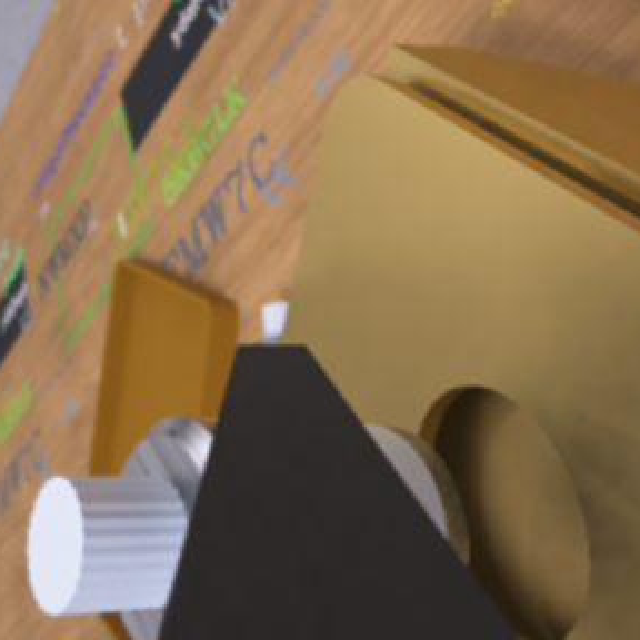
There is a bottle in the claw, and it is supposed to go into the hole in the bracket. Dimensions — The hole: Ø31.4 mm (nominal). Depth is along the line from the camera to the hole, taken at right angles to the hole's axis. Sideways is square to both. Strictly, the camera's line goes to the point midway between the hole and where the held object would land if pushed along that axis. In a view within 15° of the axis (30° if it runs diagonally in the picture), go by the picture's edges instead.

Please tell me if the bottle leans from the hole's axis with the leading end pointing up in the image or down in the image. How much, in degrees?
8° down
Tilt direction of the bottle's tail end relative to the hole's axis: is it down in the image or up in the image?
Up
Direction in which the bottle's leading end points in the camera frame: [0.83, 0.20, 0.52]
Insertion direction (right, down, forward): [0.90, 0.00, 0.44]
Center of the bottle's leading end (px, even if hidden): (402, 532)
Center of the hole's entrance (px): (491, 512)
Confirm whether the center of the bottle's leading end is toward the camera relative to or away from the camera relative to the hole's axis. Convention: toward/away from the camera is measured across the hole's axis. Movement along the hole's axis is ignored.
Away
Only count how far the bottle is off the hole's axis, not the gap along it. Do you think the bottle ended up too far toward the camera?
No
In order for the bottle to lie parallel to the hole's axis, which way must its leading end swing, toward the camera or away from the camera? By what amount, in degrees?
11° toward
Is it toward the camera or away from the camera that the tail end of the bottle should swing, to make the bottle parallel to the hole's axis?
Away
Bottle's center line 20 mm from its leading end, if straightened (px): (263, 565)
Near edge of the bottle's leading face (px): (464, 519)
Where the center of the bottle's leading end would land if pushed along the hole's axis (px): (464, 517)
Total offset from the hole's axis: 5.6 mm
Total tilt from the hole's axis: 13°
